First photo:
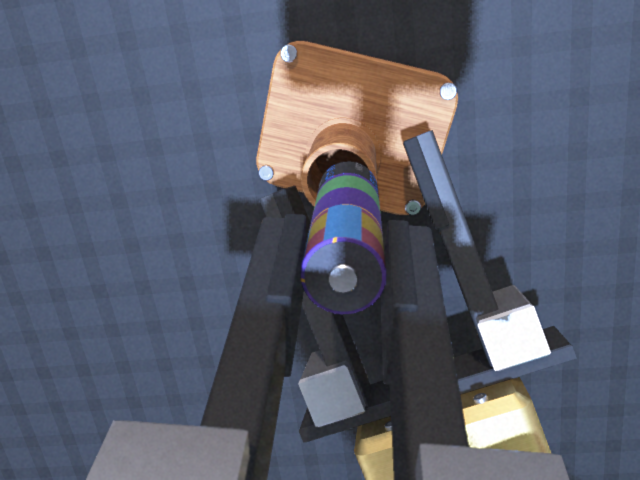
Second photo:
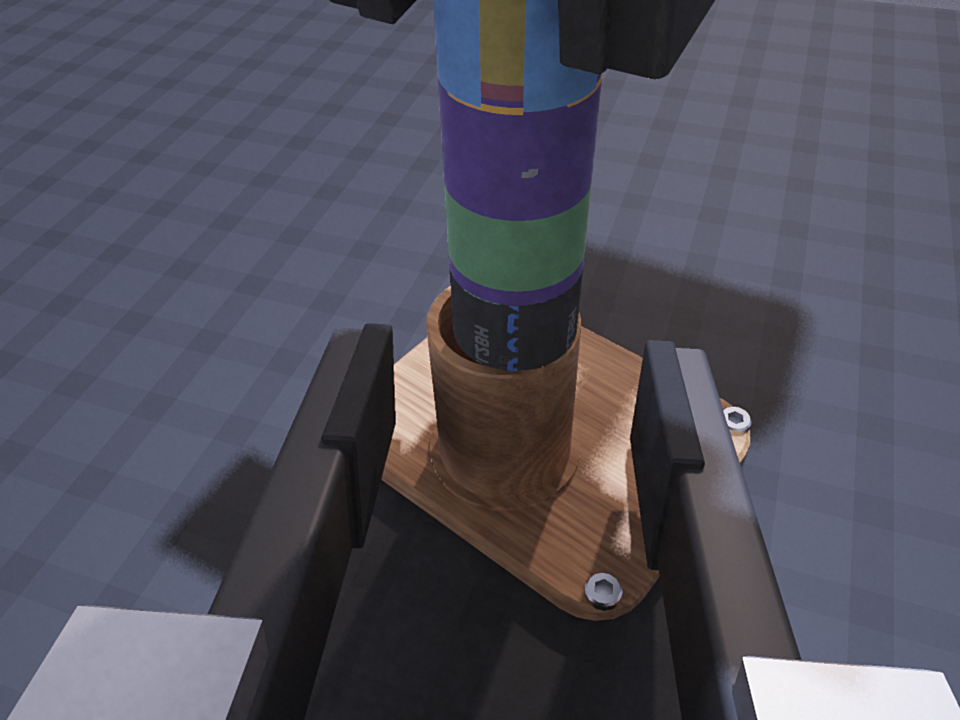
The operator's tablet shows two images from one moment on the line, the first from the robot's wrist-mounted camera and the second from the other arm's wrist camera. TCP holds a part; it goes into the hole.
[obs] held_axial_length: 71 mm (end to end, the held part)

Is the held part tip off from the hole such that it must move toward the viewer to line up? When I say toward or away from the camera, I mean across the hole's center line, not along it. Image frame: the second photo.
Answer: no
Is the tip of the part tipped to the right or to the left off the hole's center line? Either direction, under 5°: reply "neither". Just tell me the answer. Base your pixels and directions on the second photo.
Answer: neither
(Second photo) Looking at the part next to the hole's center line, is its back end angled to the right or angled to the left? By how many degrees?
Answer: right, 1°
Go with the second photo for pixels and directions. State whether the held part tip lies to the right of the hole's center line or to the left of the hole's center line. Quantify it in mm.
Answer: right, 2 mm
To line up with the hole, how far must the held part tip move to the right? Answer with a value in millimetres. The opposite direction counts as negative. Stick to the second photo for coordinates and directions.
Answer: -2
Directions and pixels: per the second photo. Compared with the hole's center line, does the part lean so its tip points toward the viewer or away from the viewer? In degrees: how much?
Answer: 0°
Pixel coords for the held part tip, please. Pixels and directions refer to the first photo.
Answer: [348, 190]
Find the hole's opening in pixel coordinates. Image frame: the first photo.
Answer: [338, 180]
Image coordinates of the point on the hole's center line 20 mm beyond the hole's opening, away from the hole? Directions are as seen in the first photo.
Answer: [335, 198]
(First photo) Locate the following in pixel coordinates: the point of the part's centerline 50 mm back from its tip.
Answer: [345, 245]
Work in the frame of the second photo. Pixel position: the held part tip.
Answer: [514, 326]
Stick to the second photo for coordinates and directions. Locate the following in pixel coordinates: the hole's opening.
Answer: [503, 319]
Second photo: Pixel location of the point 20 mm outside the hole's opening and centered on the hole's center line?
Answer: [502, 227]
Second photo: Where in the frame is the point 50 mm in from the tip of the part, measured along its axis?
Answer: [520, 38]
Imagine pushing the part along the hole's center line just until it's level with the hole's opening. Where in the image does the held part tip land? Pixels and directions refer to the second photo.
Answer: [514, 335]
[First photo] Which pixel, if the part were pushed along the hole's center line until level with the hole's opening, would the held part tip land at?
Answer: [348, 188]
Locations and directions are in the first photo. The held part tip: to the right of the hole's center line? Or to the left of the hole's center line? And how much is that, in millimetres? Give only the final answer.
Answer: right, 4 mm
